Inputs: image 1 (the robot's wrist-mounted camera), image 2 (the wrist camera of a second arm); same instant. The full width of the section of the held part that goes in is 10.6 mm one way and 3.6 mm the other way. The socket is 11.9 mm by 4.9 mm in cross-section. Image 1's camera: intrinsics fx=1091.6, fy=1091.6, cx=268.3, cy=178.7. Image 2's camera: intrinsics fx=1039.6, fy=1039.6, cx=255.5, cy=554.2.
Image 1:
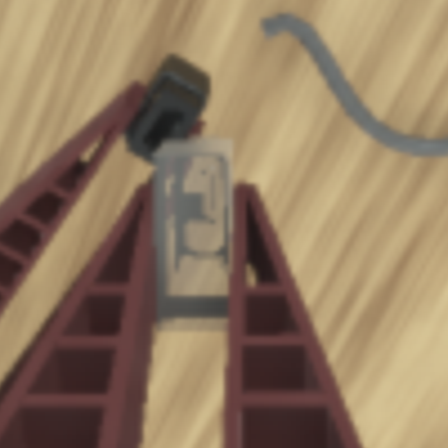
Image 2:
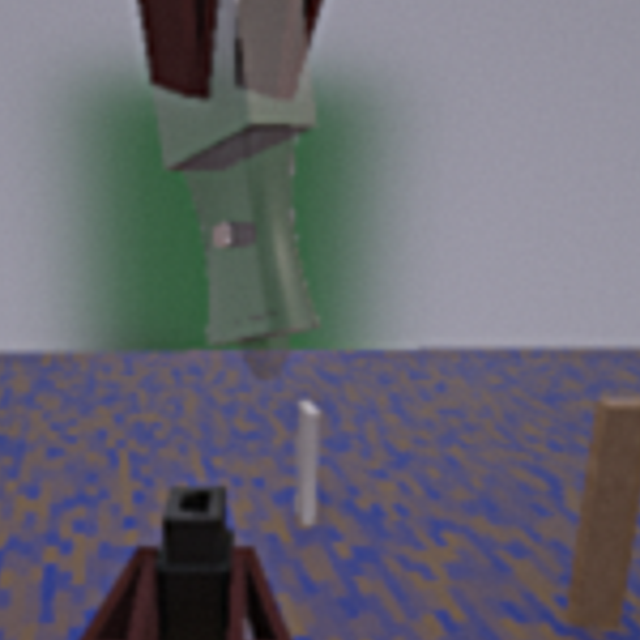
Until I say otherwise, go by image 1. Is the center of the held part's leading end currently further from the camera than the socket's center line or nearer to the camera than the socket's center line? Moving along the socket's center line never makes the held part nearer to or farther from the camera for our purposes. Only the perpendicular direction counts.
Further

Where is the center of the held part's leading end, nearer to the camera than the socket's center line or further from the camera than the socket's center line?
Further

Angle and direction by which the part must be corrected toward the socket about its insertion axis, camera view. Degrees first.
33° clockwise

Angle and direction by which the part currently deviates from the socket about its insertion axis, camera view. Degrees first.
33° counterclockwise

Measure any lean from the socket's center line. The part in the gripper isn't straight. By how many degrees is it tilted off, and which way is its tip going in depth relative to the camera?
15°, tip away from the camera

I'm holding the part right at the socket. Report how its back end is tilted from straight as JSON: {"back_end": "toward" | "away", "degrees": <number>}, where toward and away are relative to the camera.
{"back_end": "toward", "degrees": 15}
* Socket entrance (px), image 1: (162, 130)
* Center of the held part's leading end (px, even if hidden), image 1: (207, 190)
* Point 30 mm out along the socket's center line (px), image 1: (149, 183)
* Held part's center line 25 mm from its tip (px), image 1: (202, 209)
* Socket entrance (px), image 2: (195, 501)
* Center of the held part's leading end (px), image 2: (266, 378)
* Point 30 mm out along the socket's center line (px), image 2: (189, 314)
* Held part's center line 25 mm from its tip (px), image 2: (245, 213)
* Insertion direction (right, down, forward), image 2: [0.00, 0.93, 0.38]
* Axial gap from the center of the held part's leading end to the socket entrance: 20.0 mm
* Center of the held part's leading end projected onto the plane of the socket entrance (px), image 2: (266, 499)
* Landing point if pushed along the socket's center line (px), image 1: (211, 154)
